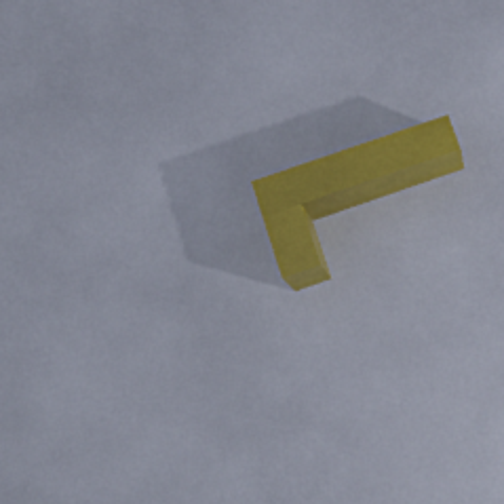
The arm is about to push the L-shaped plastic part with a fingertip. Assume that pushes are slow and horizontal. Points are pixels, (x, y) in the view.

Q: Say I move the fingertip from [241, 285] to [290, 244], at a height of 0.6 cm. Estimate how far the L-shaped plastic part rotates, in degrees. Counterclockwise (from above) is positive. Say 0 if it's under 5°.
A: 0
